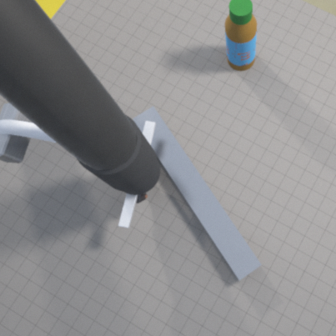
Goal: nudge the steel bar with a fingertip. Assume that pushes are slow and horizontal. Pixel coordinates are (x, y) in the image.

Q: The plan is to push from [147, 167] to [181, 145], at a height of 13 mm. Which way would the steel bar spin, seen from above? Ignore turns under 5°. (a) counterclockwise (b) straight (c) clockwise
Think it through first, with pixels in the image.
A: In the image, it goes mostly right.
The center of mass is at [194, 190].
The push's line passes above the center of mass.
Pushing right, above the center of mass, turns it clockwise.
Answer: c
